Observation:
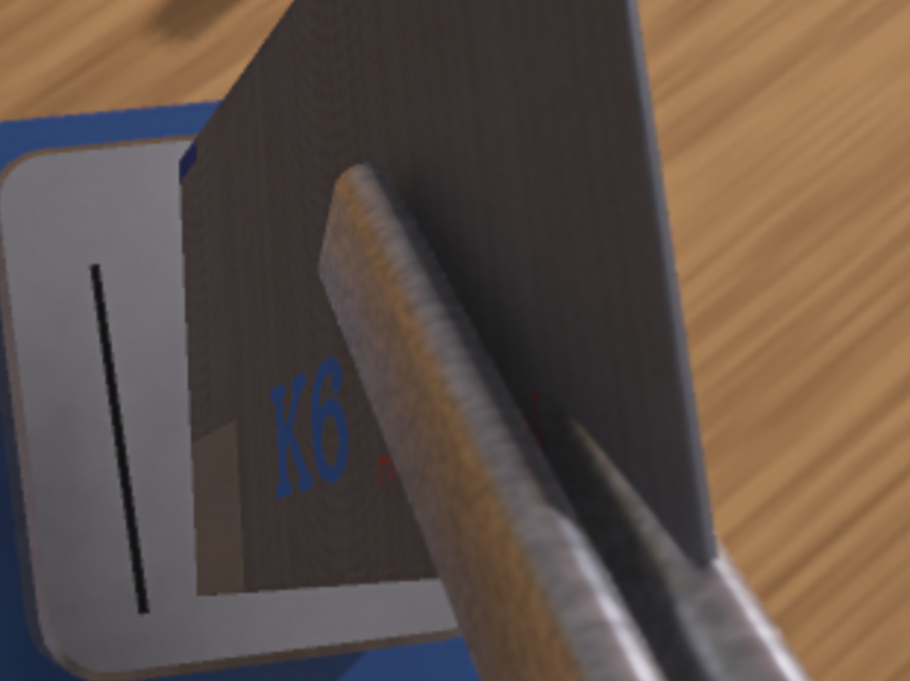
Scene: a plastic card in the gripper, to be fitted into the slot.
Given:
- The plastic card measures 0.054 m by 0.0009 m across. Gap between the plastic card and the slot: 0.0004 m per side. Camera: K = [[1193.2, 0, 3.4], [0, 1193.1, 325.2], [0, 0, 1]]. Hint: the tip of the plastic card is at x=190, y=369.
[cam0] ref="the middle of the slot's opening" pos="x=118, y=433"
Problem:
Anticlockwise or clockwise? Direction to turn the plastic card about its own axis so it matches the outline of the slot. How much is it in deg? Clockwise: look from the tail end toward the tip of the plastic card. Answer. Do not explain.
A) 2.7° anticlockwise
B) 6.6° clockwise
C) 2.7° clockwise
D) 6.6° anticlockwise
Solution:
D
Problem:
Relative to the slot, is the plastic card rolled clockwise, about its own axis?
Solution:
Yes
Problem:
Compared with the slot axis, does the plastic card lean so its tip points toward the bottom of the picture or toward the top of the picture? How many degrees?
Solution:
Down, 0.6°
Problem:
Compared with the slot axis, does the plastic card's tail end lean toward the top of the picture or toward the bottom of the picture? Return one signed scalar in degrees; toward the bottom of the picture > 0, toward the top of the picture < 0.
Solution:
-0.6
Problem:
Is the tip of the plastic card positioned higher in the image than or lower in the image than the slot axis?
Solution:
Higher
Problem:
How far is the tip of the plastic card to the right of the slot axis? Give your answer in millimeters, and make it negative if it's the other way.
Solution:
3.5
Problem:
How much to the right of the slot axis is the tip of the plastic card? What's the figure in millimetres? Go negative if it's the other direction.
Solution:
3.5
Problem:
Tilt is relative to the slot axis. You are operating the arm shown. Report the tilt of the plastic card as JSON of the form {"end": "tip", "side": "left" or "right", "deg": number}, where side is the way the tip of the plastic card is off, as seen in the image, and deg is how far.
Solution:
{"end": "tip", "side": "left", "deg": 4.8}
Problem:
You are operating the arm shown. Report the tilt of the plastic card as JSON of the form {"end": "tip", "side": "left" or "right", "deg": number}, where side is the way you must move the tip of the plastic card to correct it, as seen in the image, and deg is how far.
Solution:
{"end": "tip", "side": "right", "deg": 4.8}
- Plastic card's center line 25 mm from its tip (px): x=257, y=319
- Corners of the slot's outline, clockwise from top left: x=90, y=269, x=100, y=268, x=148, y=608, x=138, y=609
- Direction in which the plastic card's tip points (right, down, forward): [-0.12, 0.24, 0.96]
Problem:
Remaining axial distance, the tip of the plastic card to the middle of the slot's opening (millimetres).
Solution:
Hard to tell from nearly end-on: roughly 36 to 56 mm. A side view would settle it.
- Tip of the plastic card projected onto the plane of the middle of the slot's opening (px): x=140, y=420
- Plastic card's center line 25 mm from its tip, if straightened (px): x=237, y=321
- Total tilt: 4.9°
